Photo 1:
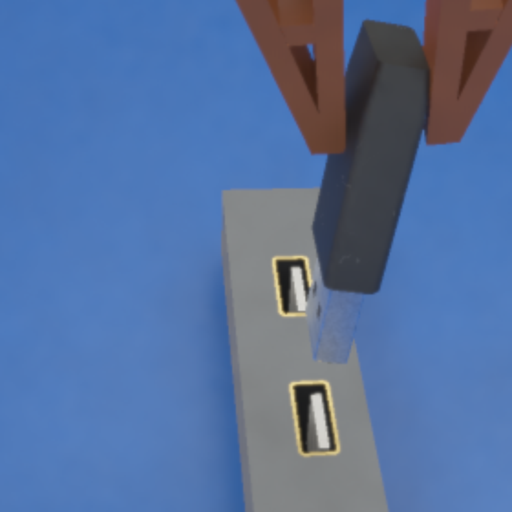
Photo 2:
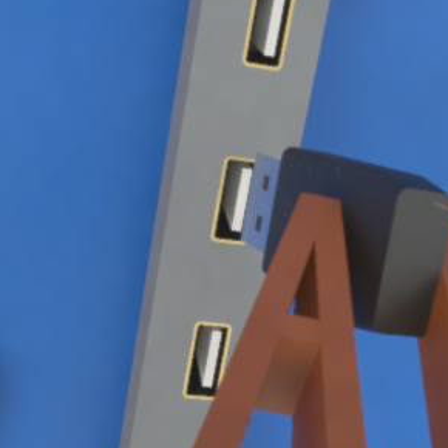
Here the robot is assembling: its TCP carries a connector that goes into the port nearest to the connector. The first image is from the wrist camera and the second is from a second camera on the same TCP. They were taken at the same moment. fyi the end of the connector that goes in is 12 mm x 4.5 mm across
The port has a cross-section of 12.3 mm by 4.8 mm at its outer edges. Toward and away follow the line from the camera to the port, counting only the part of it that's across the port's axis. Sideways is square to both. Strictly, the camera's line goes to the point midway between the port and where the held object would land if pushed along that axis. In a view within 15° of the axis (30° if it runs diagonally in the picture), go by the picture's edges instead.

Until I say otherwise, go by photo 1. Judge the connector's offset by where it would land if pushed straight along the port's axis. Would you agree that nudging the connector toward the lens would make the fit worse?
No

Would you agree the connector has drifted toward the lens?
No

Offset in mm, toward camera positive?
-4.5 mm

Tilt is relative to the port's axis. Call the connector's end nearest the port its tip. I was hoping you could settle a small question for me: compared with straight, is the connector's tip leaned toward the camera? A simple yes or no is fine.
Yes

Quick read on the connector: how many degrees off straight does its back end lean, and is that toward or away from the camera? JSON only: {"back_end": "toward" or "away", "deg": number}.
{"back_end": "away", "deg": 13}

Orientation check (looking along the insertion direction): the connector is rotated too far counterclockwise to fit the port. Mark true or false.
False

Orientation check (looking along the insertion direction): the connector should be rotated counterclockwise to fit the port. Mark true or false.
True

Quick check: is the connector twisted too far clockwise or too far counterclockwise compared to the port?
clockwise

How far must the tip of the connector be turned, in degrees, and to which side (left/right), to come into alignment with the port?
6 degrees, right

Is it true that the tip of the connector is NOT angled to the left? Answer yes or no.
no

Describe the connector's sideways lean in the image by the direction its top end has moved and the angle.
Right, 6°
